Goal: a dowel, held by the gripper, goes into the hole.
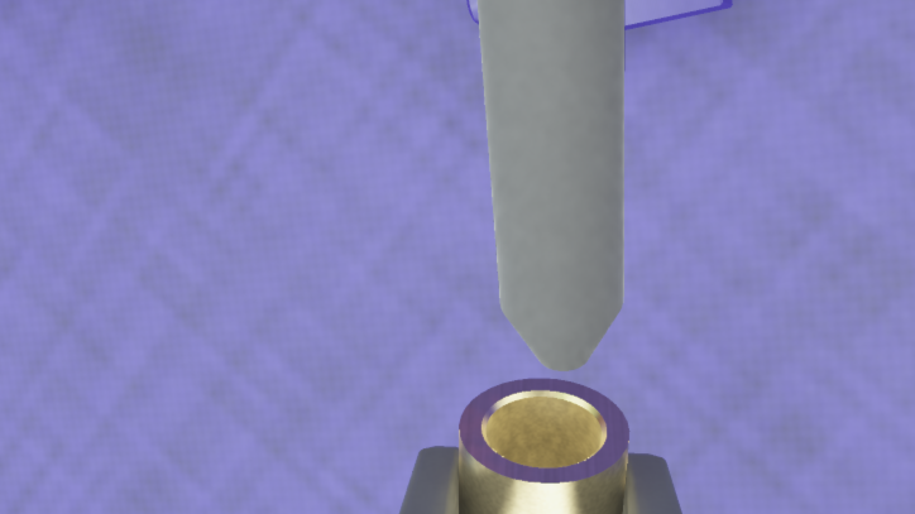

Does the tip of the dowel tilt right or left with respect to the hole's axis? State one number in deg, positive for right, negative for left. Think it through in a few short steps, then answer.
Tip at (563, 353)
30 mm back along its center line: (554, 109)
If it were straight, that would be at (578, 91)
The difference has a component of 22.3 px left
At about 10.7 px/mm, that's 22.3 / 10.7 = 2.1 mm
Its rear end leans asin(2.1 / 30) = 4° that way, so its tip points right
=> 4
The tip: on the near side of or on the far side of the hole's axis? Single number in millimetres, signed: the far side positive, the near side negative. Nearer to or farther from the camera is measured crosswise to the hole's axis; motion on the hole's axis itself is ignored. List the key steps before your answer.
Tip at (563, 353), hole at (544, 427)
Gap along the axis ≈ 11.6 mm
Pushed straight in, it lands at (559, 439)
Its miss has a component of 10.8 px to the near side
Scale that way ≈ 5.51 px/mm
Offset = 10.8 / 5.51 = 2.0 mm
=> -2.0
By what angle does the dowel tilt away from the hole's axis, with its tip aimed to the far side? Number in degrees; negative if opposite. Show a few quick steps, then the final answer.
If it were straight, the dowel would be seen about 56° from end-on
It's seen about 49° from end-on
Its rear end leans 56 - 49 = 7° to the near side, so its tip points to the far side
=> 7
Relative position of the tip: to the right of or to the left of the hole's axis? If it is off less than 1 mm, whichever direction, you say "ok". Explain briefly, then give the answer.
Tip at (563, 353), hole at (544, 427)
Gap along the axis ≈ 11.6 mm
Pushed straight in, it lands at (559, 439)
Its miss has a component of 15.5 px right
Scale that way ≈ 8.91 px/mm
Offset = 15.5 / 8.91 = 1.7 mm
=> right
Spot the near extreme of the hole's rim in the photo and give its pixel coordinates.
(541, 464)
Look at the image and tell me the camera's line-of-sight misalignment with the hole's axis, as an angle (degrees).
52°
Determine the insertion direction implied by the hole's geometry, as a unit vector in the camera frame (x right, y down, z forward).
[-0.02, 0.87, 0.50]
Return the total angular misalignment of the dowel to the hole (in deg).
8°
